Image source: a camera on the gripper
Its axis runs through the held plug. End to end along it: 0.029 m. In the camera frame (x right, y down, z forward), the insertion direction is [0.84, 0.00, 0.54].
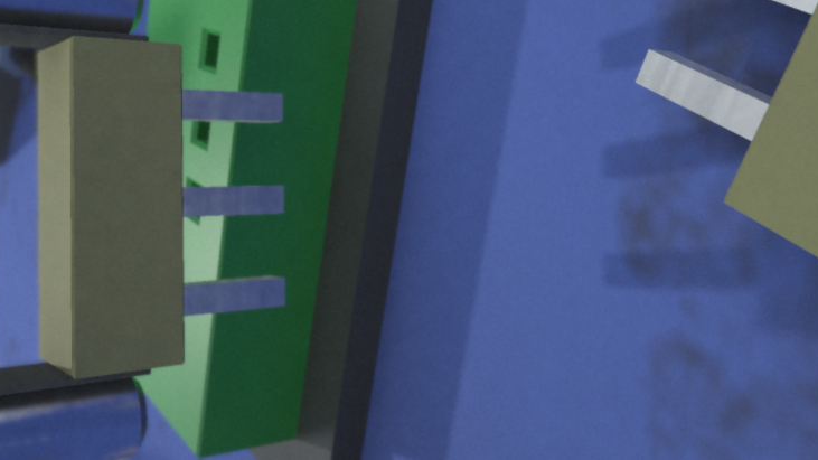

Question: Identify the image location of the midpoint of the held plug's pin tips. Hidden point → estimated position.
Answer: [276, 199]
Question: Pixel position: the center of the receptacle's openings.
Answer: [200, 127]
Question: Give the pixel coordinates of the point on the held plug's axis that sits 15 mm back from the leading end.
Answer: [171, 202]
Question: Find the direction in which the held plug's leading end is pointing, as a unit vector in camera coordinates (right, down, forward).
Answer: [0.84, 0.00, 0.54]
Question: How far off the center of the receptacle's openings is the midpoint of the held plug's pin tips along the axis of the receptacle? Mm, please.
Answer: 1.0 mm
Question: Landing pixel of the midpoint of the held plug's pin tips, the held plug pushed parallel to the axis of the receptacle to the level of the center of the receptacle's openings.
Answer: [283, 199]
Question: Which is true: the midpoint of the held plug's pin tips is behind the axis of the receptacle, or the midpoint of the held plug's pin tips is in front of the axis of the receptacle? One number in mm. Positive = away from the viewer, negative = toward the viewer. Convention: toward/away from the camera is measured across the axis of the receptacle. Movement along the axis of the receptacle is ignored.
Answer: -25.1
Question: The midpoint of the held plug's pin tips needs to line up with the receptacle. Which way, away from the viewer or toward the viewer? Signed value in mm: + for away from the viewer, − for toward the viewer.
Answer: 25.1
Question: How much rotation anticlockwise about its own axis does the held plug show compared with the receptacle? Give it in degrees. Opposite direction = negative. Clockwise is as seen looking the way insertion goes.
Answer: 15
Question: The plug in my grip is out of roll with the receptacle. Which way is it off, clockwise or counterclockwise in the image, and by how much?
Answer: Counterclockwise, by 15°.
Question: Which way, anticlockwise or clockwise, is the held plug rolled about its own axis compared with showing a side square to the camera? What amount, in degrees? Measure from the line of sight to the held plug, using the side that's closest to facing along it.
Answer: 2° clockwise
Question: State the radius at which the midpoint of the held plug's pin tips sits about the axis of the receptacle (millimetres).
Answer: 27.1
